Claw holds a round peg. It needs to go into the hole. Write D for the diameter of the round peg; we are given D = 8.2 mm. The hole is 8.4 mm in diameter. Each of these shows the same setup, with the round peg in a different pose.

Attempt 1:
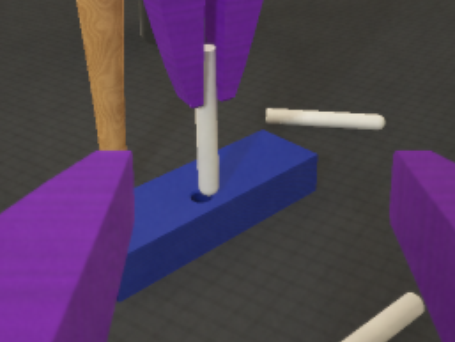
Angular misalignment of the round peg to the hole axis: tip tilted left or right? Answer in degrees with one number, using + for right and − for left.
0.3
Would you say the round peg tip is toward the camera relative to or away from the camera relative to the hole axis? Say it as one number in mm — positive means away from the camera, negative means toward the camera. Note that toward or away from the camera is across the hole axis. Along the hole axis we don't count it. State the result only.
1.1
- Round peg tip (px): (209, 193)

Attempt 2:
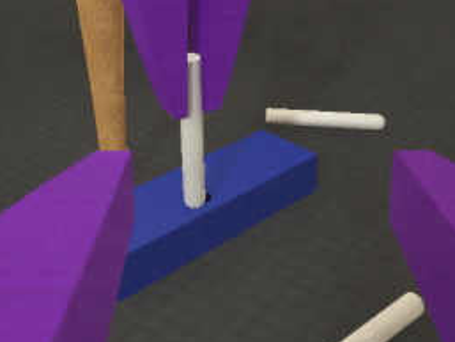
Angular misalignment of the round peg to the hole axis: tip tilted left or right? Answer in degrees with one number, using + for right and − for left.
0.2
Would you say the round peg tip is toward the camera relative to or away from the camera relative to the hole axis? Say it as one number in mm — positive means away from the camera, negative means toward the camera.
-7.8
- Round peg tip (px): (194, 206)

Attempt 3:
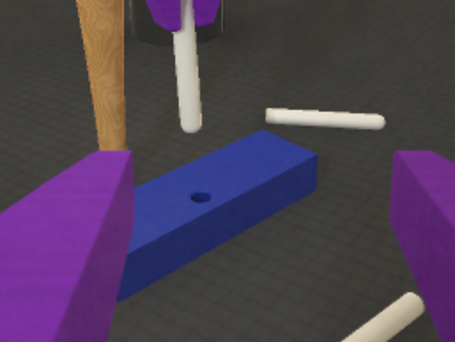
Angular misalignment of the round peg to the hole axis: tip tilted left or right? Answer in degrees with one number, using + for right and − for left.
2.5
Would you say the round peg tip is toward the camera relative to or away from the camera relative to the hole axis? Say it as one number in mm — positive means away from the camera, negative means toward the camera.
-0.5
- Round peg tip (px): (192, 132)
